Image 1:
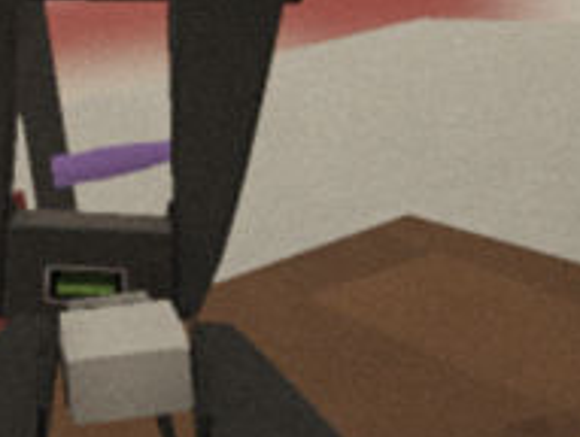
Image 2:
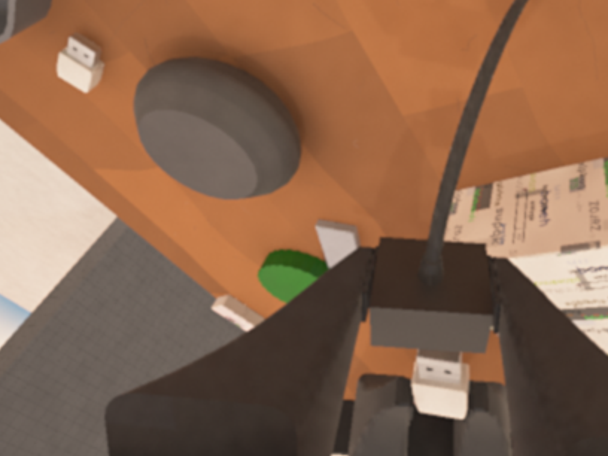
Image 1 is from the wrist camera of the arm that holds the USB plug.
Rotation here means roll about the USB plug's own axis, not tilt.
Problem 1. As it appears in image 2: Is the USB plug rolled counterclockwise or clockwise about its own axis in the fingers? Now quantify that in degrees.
8 degrees clockwise
